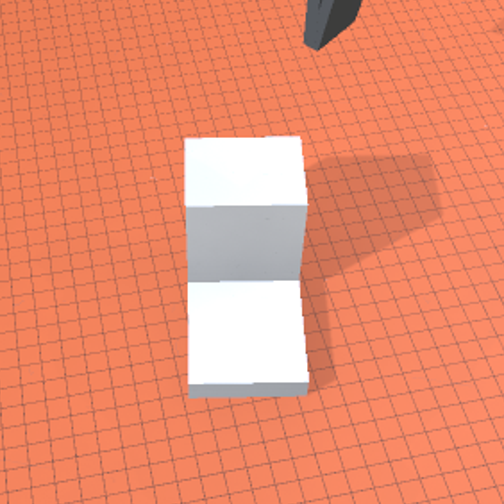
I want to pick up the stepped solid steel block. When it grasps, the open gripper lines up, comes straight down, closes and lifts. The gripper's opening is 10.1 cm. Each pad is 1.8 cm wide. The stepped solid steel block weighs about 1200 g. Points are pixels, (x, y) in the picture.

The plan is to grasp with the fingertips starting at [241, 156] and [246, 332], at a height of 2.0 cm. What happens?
It's held firmly, and lifts cleanly.
